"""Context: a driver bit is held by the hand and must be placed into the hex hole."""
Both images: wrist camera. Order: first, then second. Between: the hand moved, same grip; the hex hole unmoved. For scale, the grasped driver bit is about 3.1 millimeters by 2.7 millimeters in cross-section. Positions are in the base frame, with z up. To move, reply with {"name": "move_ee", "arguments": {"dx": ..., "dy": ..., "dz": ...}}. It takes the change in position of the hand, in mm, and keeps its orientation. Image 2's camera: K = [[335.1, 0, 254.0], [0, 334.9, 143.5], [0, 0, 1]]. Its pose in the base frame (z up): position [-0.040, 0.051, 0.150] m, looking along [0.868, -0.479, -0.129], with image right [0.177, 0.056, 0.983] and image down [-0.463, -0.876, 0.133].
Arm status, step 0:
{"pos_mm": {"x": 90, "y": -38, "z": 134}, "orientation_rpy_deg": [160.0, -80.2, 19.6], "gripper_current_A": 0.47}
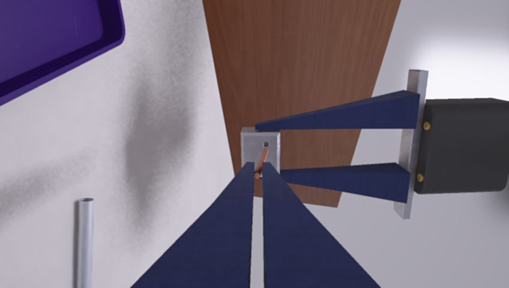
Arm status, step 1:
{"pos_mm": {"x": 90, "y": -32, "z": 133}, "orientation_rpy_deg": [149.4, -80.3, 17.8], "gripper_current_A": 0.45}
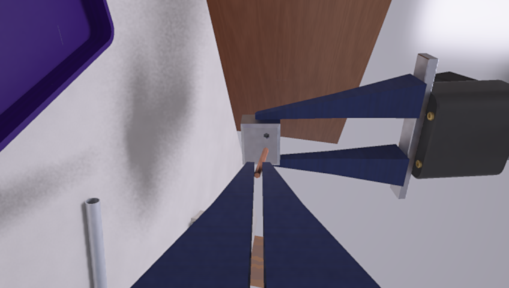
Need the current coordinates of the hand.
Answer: {"x": 90, "y": -32, "z": 133}
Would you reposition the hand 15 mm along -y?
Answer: {"name": "move_ee", "arguments": {"dx": 0, "dy": -15, "dz": 0}}
